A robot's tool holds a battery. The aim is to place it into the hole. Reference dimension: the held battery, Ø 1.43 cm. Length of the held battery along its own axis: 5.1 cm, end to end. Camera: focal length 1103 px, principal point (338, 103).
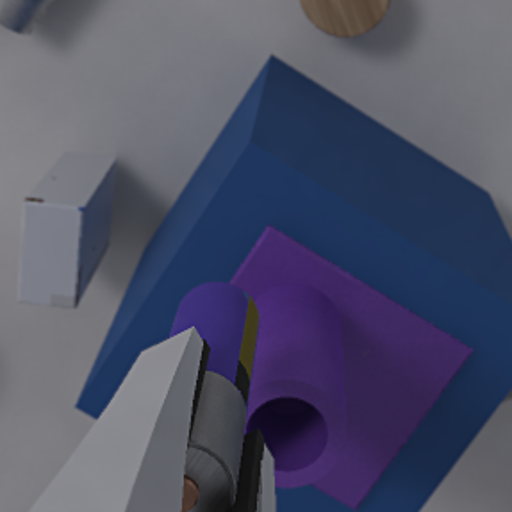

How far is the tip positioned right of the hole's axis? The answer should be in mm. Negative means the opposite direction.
-14.6
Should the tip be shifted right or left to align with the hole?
Right
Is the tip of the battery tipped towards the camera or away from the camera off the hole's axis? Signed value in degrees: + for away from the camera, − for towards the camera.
-1
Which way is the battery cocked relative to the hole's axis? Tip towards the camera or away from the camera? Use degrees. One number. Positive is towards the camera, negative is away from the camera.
1
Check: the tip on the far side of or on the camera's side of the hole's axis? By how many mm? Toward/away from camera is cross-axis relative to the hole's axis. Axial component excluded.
24.2 mm to the camera's side
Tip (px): (218, 319)
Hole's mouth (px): (286, 434)
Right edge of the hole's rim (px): (327, 439)
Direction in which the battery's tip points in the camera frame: [-0.01, -0.25, 0.97]
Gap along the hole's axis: 7.0 mm
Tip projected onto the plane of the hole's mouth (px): (221, 303)
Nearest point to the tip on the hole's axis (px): (285, 455)
